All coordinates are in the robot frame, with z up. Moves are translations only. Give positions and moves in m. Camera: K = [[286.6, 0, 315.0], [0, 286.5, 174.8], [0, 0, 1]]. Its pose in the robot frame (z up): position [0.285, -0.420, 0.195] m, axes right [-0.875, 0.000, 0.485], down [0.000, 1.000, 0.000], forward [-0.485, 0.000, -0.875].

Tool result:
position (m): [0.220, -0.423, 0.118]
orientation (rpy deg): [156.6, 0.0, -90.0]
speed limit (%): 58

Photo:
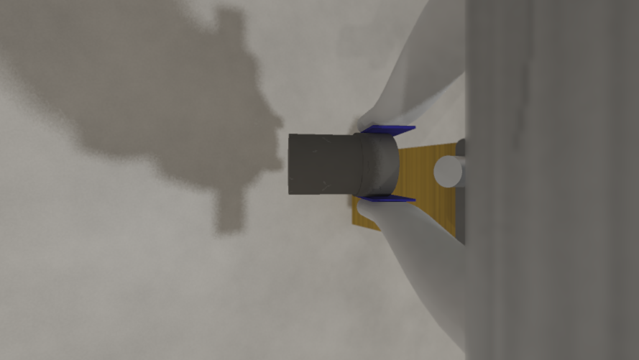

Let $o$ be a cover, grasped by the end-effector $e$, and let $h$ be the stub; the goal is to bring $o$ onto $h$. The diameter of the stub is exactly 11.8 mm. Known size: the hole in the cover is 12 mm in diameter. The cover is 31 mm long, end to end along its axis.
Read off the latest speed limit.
58%

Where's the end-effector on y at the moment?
-0.423
